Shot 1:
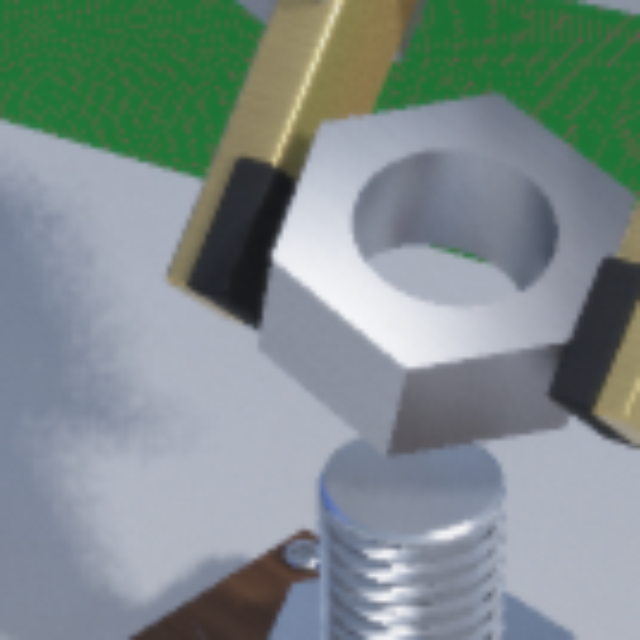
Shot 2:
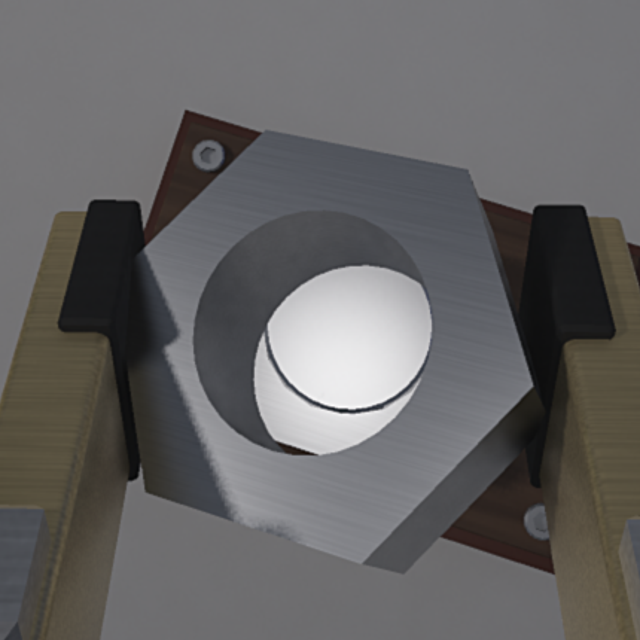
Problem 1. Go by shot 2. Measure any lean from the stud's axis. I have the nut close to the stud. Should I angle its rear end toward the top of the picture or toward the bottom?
Bottom
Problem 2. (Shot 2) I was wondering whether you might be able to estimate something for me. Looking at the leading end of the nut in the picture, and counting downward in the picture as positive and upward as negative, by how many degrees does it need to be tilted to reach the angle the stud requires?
-11°
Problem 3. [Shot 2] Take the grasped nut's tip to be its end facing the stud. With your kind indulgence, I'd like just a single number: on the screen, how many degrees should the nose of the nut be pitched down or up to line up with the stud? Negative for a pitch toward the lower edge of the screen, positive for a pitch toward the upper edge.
+11°
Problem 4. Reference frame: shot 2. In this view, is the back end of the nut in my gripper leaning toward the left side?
Yes
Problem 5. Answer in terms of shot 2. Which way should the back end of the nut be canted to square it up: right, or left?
It should be canted right.
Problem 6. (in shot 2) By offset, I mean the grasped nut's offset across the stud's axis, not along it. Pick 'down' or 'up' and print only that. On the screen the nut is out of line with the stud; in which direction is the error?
down
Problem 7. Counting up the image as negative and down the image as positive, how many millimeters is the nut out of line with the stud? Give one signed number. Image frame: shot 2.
+6.1 mm
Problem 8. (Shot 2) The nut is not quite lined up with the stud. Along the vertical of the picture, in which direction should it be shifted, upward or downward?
Upward
